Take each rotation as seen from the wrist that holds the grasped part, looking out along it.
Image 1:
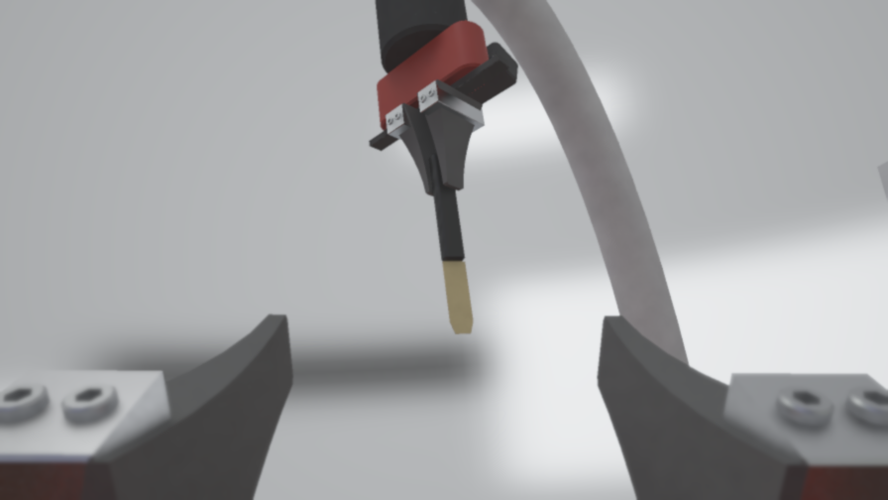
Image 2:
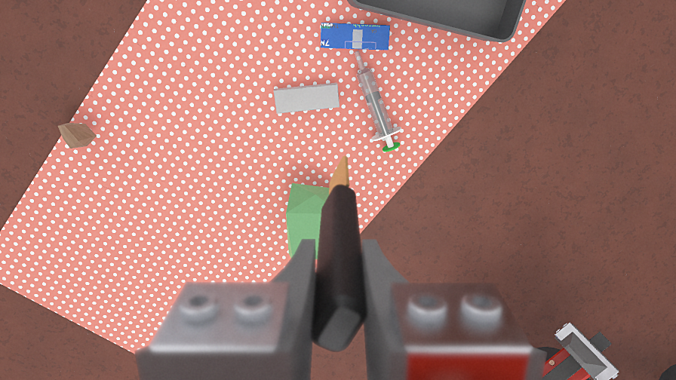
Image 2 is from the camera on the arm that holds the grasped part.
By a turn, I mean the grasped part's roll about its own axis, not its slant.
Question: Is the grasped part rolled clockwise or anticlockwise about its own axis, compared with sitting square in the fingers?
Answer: clockwise
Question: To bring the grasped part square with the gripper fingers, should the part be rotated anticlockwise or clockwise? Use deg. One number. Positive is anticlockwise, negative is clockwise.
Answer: 28
